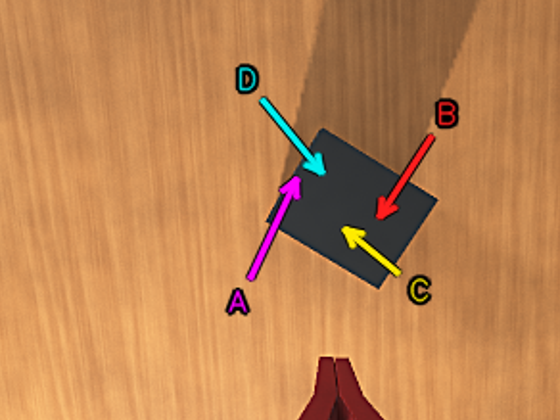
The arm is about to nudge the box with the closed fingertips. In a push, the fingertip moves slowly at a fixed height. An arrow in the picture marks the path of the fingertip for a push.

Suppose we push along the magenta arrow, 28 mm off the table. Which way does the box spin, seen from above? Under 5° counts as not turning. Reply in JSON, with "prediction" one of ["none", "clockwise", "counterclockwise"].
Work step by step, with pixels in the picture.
The push goes from (250, 277) to (296, 179).
In the picture, it goes mostly up.
The center of mass is at (345, 200).
The push's line passes left of the center of mass.
Pushing up, left of the center of mass, turns it clockwise.
Answer: {"prediction": "clockwise"}
